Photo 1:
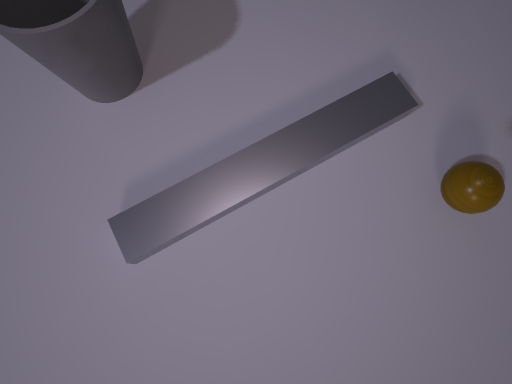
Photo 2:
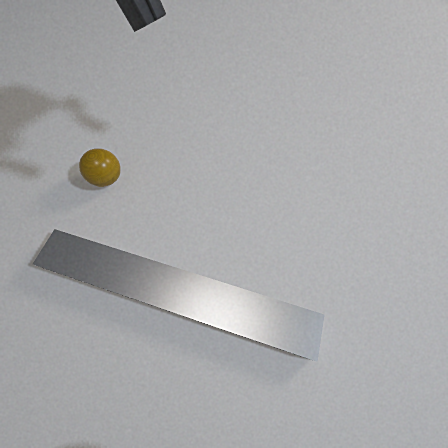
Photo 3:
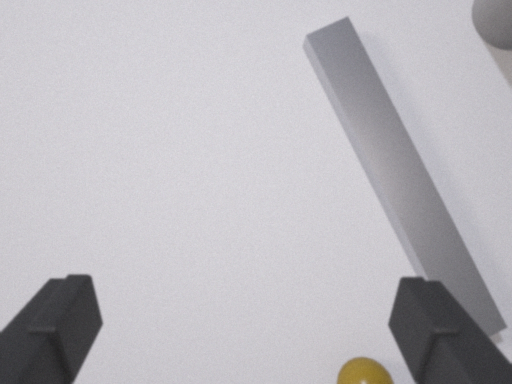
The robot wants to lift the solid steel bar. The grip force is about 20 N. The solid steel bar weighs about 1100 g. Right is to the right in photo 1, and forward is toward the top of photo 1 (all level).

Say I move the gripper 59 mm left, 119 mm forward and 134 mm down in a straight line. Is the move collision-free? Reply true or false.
true
